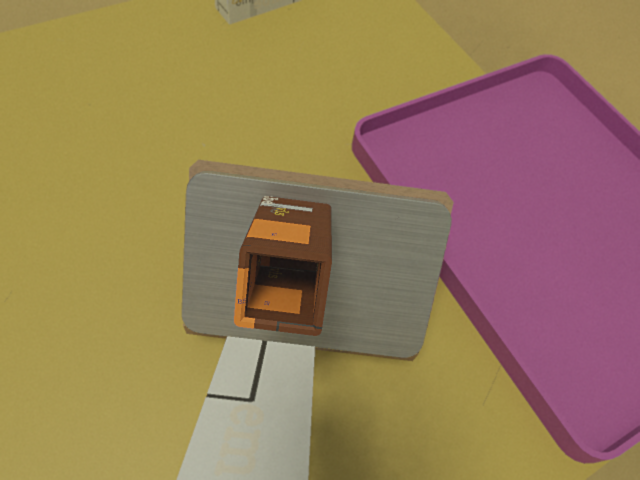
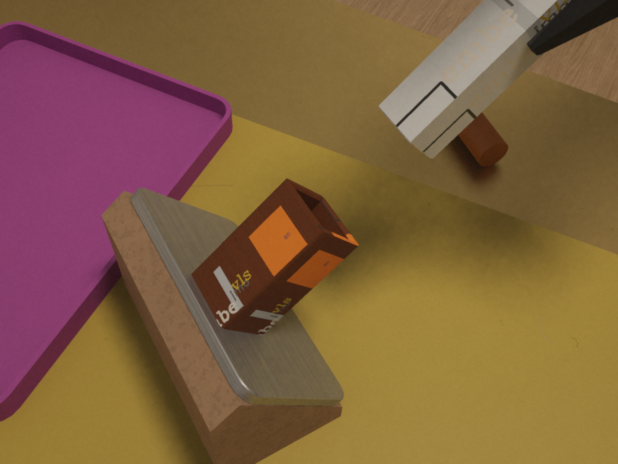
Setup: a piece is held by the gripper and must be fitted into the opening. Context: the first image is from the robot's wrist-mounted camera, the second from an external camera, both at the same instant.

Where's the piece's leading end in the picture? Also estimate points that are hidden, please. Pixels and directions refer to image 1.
(267, 376)
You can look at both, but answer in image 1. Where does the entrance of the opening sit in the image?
(281, 292)
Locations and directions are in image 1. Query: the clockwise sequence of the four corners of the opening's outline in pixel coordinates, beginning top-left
(249, 255), (321, 264), (312, 327), (243, 318)
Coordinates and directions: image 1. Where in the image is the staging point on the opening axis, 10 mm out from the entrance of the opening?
(278, 309)
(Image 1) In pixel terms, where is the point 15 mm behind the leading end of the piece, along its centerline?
(258, 425)
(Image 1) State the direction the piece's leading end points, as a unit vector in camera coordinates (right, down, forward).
[0.02, -0.35, 0.94]
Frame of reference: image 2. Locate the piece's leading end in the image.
(404, 133)
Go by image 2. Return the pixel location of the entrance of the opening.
(323, 212)
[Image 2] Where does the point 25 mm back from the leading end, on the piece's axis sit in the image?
(461, 78)
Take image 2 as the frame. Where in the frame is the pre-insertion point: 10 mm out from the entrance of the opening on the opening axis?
(343, 192)
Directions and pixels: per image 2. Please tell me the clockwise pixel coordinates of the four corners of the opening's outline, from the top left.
(293, 184), (323, 199), (352, 239), (323, 226)
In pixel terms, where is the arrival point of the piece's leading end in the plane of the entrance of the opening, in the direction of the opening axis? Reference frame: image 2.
(323, 212)
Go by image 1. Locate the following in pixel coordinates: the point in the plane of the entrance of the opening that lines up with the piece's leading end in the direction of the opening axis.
(282, 295)
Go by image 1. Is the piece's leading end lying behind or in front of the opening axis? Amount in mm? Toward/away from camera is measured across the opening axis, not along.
Behind, 0.8 mm
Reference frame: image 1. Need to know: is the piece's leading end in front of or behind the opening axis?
Behind
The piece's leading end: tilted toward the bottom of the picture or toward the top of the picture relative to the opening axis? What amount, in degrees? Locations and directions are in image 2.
0 degrees
